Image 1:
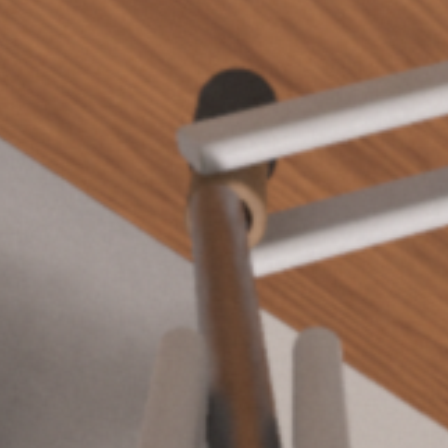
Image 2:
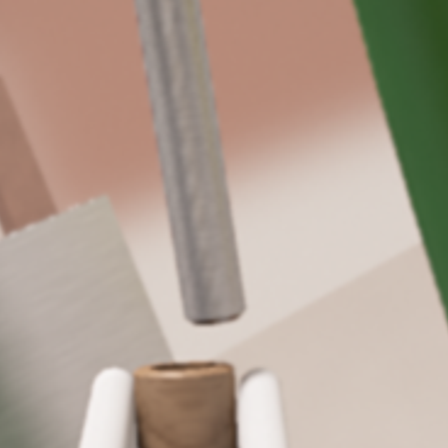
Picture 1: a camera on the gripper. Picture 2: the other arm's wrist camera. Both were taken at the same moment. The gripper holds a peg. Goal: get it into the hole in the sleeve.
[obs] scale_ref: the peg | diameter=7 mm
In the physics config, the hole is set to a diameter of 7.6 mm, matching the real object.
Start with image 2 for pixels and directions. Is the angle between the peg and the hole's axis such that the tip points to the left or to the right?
right

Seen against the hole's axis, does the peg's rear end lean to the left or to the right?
left

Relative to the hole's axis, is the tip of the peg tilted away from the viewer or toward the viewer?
away

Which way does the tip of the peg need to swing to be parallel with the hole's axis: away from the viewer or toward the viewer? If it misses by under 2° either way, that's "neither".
toward
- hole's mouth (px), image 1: (225, 219)
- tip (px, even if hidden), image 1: (215, 206)
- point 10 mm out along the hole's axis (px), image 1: (222, 247)
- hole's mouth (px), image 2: (183, 366)
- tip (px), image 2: (216, 321)
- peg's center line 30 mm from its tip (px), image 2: (174, 47)
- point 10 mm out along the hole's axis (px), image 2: (179, 275)
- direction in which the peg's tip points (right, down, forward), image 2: [0.15, 0.98, 0.09]
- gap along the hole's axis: 4.7 mm
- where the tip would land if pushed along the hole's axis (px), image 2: (218, 364)
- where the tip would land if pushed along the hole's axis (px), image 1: (217, 194)

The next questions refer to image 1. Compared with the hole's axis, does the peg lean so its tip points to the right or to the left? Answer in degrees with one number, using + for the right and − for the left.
-6

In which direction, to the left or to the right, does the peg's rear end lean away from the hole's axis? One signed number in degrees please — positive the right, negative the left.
6

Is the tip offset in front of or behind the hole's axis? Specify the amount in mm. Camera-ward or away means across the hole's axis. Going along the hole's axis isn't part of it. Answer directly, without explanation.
in front, 3.5 mm
